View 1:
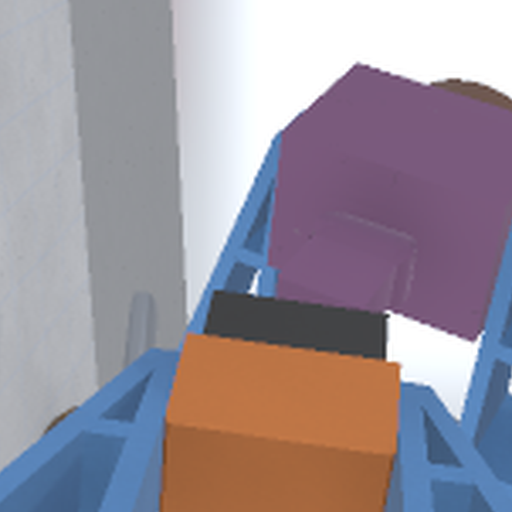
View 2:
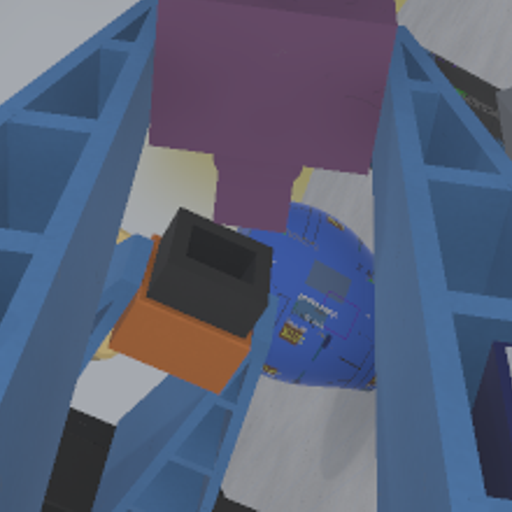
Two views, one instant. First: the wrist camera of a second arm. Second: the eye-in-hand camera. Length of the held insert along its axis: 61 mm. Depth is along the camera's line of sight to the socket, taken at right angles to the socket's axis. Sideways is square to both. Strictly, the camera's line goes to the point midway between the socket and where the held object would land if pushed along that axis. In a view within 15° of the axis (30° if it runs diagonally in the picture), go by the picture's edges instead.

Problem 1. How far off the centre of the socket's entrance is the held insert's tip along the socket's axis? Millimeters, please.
17.0 mm

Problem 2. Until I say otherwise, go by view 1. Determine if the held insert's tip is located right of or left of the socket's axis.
Right

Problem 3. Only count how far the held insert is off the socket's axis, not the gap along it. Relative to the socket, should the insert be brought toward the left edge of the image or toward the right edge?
It should be brought toward the left edge.

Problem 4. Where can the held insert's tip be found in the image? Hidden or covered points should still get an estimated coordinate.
[316, 313]

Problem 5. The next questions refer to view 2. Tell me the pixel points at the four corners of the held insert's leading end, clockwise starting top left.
[219, 196], [285, 206], [283, 233], [214, 223]

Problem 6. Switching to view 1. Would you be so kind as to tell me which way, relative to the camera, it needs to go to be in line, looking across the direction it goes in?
Toward the camera

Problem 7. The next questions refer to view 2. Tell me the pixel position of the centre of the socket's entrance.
[222, 254]

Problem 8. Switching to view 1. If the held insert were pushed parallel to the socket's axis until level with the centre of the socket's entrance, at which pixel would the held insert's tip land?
[304, 400]

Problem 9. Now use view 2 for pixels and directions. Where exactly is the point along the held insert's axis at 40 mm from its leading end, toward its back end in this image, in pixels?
[276, 15]

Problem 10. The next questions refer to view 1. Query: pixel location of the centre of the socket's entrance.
[294, 351]

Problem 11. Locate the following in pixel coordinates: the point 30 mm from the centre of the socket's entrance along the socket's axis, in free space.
[316, 210]

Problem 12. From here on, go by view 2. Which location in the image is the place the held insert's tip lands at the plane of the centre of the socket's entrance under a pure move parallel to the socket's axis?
[209, 278]

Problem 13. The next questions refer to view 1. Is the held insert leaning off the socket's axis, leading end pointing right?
No

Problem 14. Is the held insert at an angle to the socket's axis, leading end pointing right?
No

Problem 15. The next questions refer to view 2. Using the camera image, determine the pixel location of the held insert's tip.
[250, 214]

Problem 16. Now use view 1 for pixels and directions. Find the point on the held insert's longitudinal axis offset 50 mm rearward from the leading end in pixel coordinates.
[449, 152]

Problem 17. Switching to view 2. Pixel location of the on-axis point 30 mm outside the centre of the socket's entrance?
[296, 140]

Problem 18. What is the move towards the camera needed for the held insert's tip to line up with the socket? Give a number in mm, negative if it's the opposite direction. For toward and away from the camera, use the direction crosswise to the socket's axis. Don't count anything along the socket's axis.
-7.5

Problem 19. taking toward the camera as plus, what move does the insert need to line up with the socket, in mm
-7.5 mm
